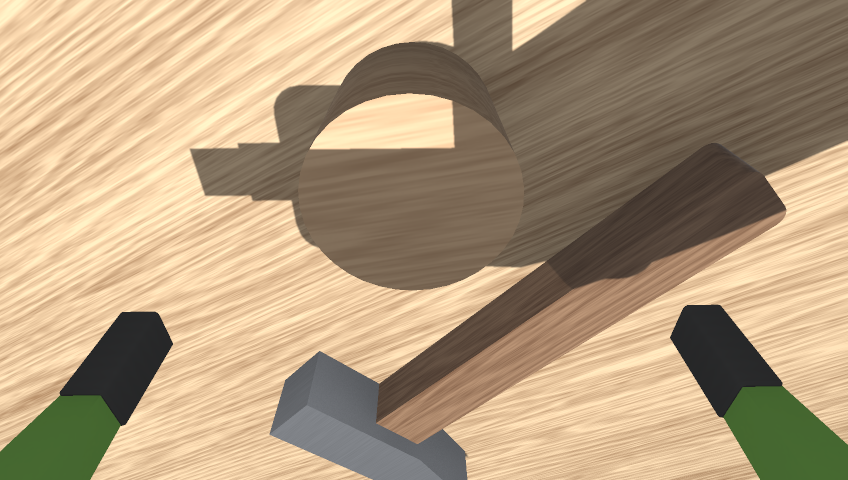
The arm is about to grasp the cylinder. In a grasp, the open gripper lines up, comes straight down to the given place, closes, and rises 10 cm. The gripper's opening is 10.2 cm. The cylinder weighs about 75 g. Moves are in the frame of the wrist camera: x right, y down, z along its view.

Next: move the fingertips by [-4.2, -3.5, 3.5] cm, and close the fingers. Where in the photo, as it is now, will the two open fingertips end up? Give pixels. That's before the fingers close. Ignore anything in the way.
[89, 177] and [455, 174]

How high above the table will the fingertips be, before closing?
3.5 cm

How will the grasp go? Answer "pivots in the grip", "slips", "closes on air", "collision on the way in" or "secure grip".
collision on the way in
